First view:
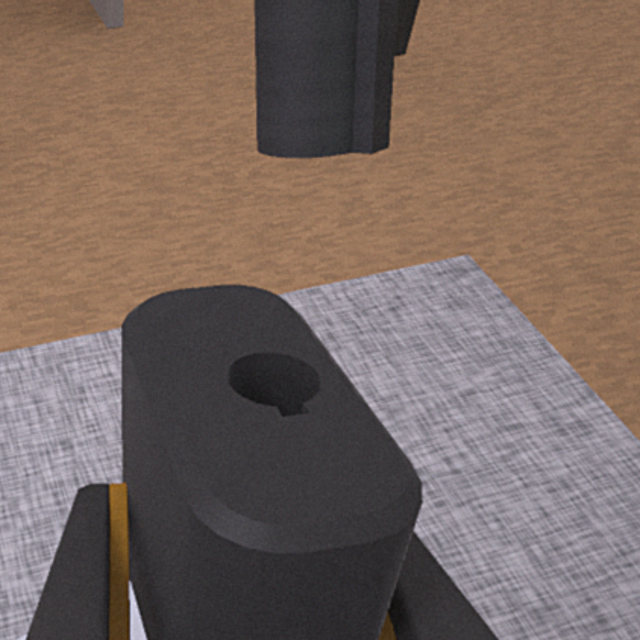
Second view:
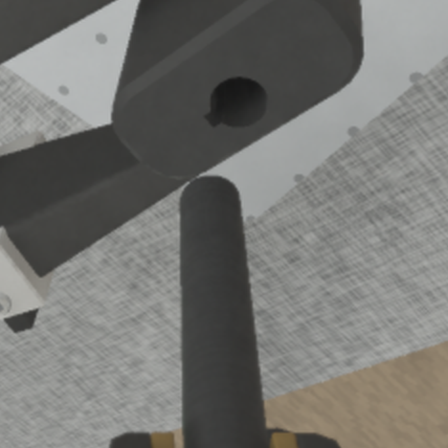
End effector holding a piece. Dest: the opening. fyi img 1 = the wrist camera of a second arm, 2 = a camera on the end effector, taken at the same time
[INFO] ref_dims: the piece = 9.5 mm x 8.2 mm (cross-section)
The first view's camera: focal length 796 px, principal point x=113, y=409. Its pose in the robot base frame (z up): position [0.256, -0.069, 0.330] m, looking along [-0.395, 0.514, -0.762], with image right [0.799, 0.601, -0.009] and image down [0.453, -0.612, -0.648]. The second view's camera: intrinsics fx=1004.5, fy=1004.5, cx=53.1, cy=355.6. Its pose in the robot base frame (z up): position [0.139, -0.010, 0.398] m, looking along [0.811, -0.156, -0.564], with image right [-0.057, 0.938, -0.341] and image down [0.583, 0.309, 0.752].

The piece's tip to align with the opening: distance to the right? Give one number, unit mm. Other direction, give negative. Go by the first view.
-0.5

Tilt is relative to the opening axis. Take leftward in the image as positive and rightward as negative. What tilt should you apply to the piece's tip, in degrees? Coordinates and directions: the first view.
8°

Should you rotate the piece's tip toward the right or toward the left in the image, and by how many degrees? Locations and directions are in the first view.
Toward the left, 8°

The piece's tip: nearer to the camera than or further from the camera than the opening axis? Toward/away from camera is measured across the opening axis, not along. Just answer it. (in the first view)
Nearer

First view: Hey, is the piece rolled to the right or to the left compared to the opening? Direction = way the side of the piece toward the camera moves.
Right

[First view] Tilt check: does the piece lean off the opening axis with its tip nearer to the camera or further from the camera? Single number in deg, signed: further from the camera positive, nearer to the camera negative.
-8

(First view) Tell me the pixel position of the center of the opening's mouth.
x=273, y=378

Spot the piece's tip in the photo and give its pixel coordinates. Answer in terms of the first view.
x=314, y=145

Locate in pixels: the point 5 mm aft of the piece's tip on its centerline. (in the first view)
x=315, y=71

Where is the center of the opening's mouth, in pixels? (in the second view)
x=238, y=102

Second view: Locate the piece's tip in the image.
x=209, y=202

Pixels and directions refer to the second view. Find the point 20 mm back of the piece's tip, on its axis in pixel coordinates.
x=214, y=282

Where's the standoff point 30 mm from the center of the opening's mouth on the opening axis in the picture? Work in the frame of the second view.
x=226, y=229

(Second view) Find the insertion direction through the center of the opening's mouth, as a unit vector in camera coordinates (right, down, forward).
[0.18, -0.72, 0.67]

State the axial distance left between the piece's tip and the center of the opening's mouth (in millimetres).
23.0

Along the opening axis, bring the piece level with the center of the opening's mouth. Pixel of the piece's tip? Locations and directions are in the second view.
x=221, y=108

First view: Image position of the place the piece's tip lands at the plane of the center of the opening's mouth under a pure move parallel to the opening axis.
x=276, y=396

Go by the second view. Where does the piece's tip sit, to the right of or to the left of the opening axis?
Left

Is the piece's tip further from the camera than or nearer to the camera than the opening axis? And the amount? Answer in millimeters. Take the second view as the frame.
1.3 mm further
